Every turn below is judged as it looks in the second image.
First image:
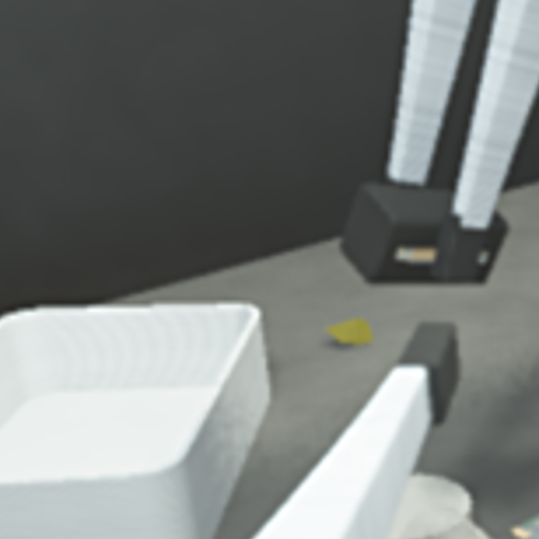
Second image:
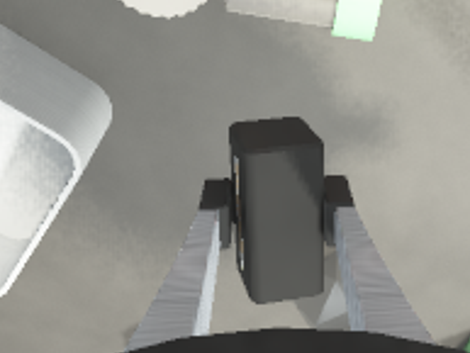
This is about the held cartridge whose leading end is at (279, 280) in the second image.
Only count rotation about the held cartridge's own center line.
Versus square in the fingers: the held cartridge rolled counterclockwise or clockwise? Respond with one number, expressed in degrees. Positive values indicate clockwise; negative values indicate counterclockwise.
-13
